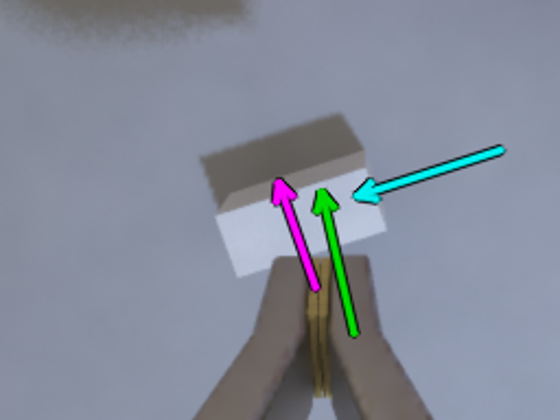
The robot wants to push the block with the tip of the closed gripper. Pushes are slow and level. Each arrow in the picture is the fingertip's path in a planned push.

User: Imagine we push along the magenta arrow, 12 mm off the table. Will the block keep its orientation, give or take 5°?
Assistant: No

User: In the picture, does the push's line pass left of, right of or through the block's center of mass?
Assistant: Left of it

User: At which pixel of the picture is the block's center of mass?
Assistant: (304, 211)
